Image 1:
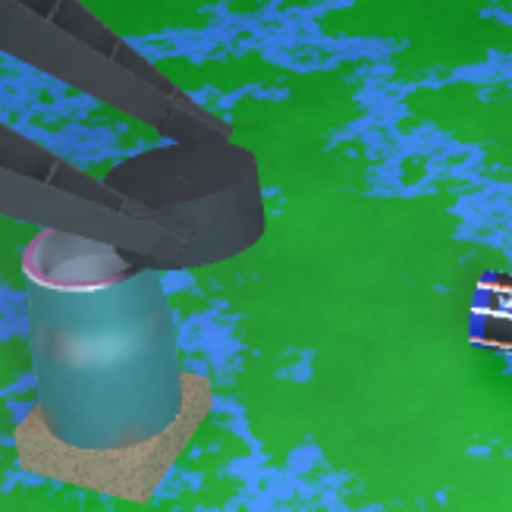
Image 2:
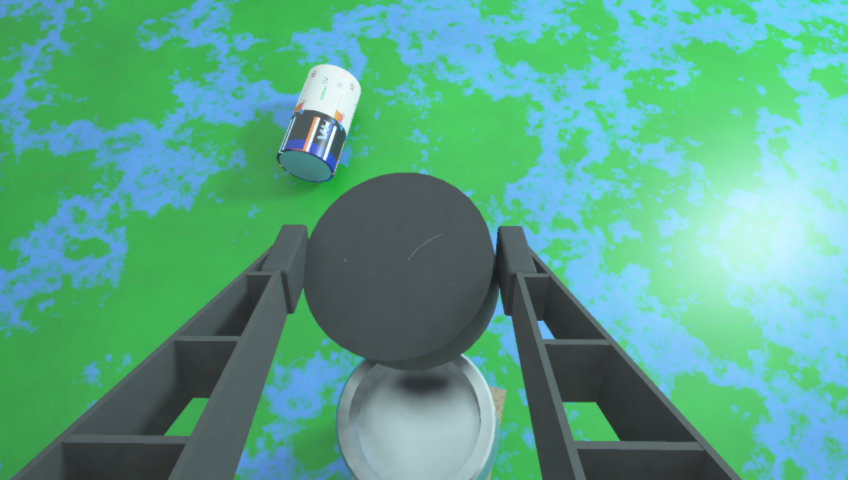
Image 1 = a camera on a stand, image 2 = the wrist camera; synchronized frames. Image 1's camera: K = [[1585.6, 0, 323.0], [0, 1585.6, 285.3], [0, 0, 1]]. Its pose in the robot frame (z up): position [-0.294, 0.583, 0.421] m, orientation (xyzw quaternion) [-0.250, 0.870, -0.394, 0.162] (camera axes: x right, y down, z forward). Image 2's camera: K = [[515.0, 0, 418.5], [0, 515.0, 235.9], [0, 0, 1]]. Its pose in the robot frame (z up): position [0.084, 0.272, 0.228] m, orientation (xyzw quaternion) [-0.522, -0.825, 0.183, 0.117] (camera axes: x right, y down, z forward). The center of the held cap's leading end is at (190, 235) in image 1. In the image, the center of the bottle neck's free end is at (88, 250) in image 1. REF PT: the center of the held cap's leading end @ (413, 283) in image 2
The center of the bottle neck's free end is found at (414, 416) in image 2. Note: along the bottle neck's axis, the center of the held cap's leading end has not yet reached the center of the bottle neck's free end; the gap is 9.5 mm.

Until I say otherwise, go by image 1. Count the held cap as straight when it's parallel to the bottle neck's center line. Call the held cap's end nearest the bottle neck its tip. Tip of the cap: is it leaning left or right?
Right.
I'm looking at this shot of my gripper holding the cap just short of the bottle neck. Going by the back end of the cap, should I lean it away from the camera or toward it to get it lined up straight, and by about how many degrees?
Toward the camera, 9°
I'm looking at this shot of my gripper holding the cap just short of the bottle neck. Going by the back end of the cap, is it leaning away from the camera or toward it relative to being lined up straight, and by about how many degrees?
Away from the camera, 9°
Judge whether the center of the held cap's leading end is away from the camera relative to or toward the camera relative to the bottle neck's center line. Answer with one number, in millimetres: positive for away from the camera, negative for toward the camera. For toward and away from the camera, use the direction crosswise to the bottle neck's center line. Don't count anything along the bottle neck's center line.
-14
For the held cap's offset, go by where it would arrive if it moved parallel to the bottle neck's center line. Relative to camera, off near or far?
Near
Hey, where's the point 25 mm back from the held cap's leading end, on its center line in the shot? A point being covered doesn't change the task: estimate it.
(179, 173)
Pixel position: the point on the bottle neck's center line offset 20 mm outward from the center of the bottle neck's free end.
(81, 205)
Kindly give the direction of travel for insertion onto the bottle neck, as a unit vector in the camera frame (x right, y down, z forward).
[0.05, 0.82, 0.57]
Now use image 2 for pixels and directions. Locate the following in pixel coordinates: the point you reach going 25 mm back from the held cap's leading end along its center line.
(395, 261)
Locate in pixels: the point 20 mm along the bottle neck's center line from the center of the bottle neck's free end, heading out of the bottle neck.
(407, 406)
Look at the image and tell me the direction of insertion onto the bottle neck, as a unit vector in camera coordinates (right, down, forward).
[0.09, 0.44, 0.89]
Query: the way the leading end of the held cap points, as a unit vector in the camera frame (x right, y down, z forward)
[0.21, 0.34, 0.92]
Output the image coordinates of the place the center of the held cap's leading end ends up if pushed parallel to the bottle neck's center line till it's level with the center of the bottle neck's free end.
(416, 293)
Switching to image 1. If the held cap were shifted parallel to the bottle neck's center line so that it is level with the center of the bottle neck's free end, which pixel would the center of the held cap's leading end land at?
(193, 256)
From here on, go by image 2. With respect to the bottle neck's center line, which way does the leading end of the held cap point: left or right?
Right
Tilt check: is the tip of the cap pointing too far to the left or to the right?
right
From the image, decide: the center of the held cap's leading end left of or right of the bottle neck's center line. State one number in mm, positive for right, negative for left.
1
